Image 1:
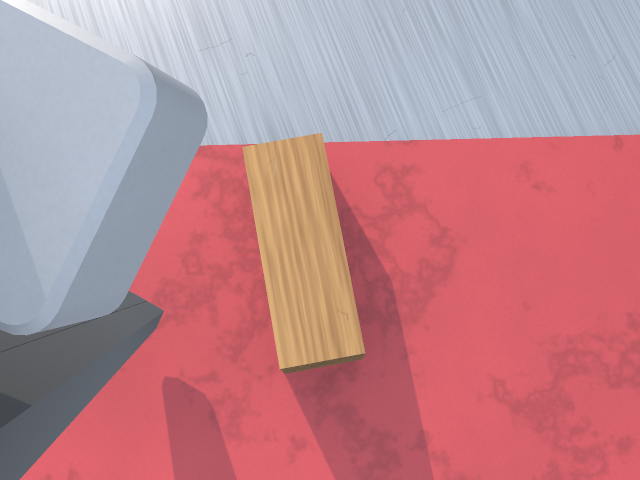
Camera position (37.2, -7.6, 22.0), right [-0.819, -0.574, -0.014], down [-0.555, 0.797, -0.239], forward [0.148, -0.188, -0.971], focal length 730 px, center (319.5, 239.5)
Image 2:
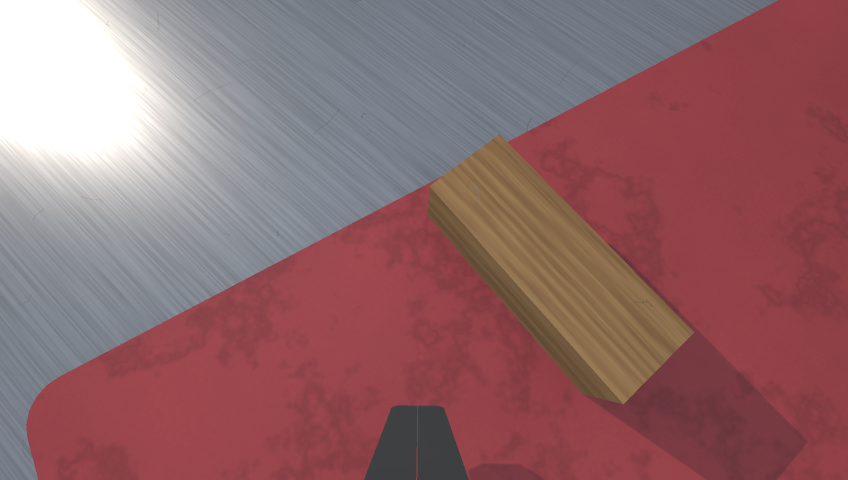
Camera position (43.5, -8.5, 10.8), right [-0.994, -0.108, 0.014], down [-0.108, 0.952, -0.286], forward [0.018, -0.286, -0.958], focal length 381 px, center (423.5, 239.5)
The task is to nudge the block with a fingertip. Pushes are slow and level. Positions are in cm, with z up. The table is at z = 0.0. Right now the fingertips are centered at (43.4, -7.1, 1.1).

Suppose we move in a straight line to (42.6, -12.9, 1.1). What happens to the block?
It slides, and turns clockwise by about 20° (seen from above).

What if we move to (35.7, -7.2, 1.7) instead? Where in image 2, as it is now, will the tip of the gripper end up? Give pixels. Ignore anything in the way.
(774, 456)
